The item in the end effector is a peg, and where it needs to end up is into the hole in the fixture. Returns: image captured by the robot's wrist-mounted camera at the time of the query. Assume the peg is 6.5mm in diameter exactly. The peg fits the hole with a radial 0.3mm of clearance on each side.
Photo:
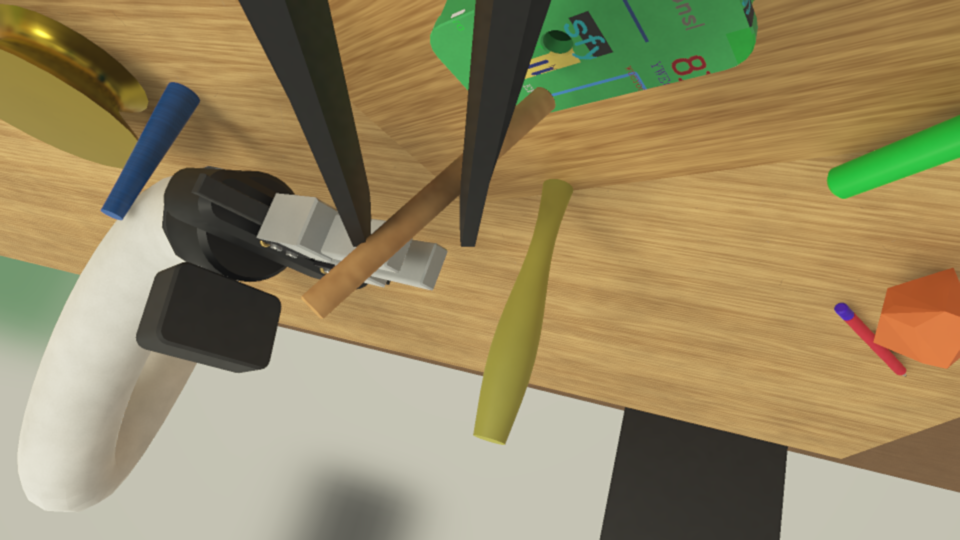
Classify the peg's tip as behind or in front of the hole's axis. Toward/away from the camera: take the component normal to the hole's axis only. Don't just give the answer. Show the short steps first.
Tip at (546, 97), hole at (557, 43)
Gap along the axis ≈ 9.5 mm
Pushed straight in, it lands at (555, 66)
Its miss has a component of 22.6 px away from the viewer
Scale that way ≈ 3.09 px/mm
Offset = 22.6 / 3.09 = 7.3 mm
=> behind
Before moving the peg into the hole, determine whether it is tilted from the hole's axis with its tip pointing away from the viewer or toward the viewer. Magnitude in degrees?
5° toward
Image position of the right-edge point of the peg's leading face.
(554, 105)
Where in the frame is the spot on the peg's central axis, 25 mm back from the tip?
(472, 164)
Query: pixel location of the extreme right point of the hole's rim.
(572, 48)
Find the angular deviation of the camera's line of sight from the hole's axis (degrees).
46
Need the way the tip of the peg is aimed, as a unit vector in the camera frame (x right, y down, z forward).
[0.70, -0.67, 0.24]
